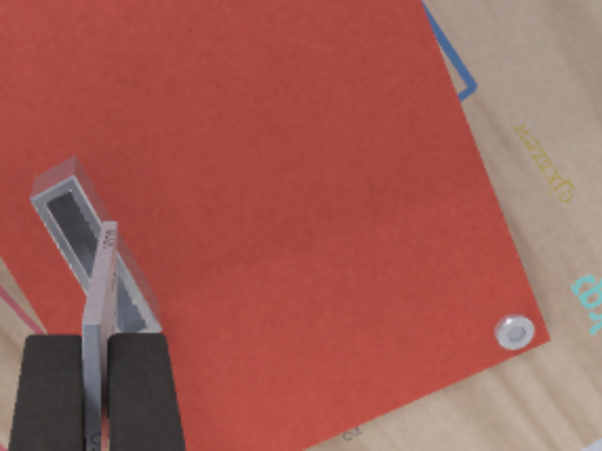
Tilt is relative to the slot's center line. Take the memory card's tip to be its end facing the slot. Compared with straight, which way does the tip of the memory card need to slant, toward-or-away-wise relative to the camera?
Away from the camera
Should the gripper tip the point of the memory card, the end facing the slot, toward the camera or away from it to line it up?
Away from it
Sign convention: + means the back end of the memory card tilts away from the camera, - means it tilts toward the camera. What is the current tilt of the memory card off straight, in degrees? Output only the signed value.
+4.2
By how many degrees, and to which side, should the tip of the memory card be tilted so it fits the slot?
4.6° to the left
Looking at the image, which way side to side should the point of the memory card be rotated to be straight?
Left
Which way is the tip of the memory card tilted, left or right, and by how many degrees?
Right, 4.6 degrees
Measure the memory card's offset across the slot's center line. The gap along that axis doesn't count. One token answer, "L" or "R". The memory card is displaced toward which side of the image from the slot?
R
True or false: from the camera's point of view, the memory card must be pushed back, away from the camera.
False
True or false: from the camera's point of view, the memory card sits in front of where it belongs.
False
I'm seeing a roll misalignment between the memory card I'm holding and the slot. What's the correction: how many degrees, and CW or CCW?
28.2° CCW
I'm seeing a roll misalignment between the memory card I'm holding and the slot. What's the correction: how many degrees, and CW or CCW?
28.2° CCW
